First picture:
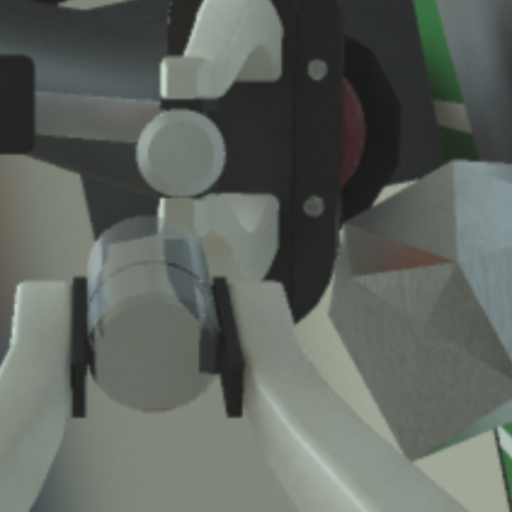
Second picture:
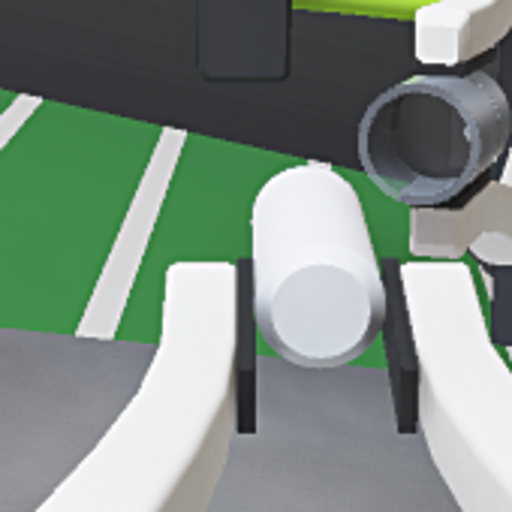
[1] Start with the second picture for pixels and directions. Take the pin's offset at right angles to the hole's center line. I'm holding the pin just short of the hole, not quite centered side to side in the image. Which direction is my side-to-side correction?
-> Rightward.
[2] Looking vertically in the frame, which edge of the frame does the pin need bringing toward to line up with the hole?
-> The top edge
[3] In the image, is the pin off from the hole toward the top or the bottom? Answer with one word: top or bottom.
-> bottom
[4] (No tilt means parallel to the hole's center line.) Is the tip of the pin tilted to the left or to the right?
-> The tip is tilted to the left.
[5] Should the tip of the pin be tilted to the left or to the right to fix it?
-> The tip should be tilted to the right.
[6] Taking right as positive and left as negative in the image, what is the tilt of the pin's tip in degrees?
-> -18.5°
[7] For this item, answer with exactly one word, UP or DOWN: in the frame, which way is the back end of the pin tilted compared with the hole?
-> DOWN
